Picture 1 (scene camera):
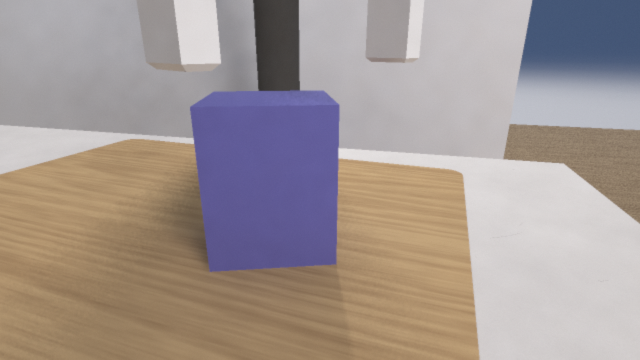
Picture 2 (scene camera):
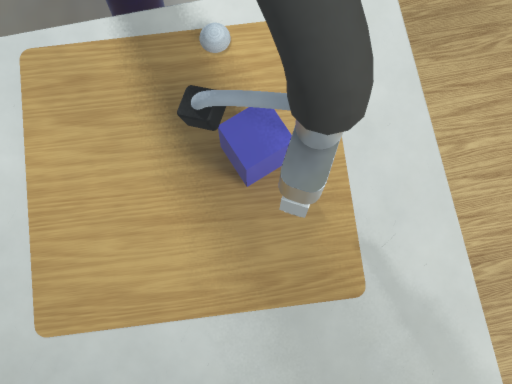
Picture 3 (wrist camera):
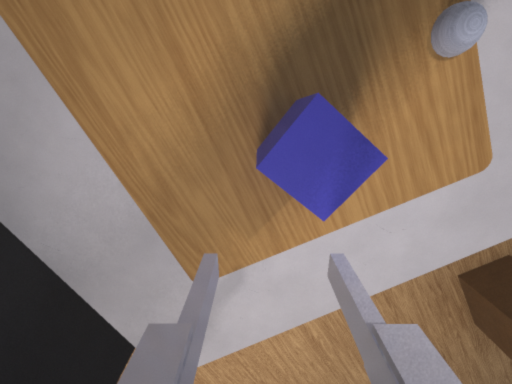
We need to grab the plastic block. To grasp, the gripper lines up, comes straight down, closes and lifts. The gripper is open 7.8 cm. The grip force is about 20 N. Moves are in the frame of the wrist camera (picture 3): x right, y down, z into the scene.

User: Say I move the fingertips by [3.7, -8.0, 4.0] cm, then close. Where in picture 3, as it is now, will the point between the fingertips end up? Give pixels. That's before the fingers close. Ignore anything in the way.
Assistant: [310, 159]

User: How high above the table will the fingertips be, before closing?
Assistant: 3.8 cm

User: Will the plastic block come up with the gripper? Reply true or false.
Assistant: false
